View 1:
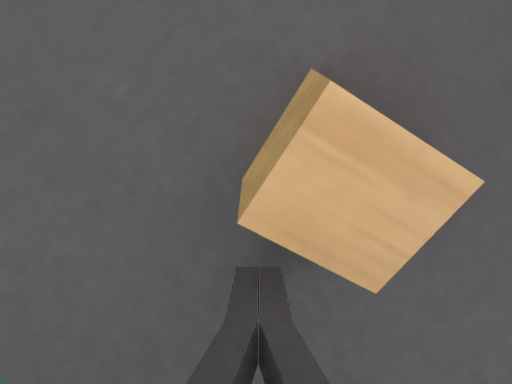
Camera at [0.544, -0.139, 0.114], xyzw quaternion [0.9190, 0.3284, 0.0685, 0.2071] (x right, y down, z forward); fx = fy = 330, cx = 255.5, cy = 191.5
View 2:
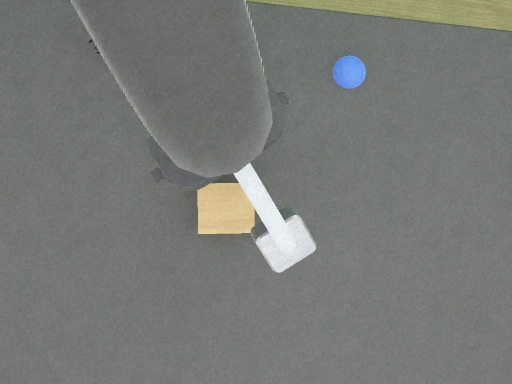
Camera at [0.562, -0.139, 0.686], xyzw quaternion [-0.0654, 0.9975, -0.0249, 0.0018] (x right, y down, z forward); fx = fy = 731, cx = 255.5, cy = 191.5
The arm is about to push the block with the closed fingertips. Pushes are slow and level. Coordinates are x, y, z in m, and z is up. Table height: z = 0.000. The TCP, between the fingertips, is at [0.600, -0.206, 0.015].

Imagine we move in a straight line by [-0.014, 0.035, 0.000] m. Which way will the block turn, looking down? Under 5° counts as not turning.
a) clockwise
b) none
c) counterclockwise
a

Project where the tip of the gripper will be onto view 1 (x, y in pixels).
[292, 203]

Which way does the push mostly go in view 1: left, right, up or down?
up

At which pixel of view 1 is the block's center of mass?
[343, 179]

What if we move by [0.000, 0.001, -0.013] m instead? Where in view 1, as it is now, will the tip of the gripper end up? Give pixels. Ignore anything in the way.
[260, 264]
